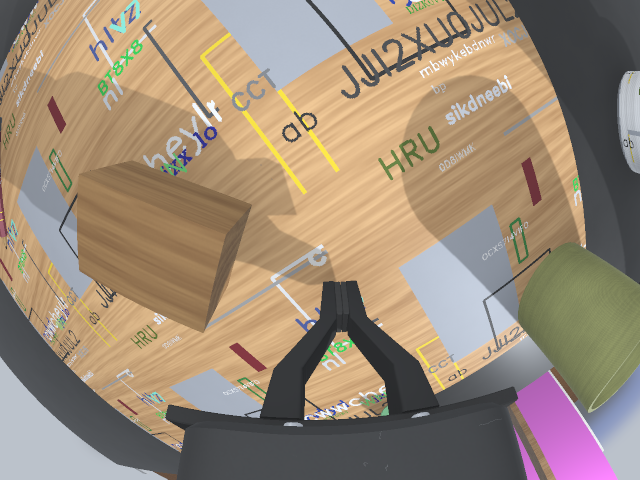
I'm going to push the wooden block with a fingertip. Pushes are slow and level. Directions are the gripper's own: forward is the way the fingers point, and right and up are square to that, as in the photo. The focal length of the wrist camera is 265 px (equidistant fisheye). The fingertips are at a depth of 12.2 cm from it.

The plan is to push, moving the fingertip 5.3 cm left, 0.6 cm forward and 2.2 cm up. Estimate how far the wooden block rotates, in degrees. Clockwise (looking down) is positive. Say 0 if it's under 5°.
0

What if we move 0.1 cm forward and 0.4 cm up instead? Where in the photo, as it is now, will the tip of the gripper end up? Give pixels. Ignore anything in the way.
[339, 284]

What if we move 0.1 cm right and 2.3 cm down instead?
[339, 319]

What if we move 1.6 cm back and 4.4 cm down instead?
[337, 364]

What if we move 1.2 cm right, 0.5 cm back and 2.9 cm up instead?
[375, 248]

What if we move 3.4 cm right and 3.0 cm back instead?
[424, 340]

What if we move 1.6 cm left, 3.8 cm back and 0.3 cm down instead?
[302, 370]

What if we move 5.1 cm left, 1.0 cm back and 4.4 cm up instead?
[201, 227]
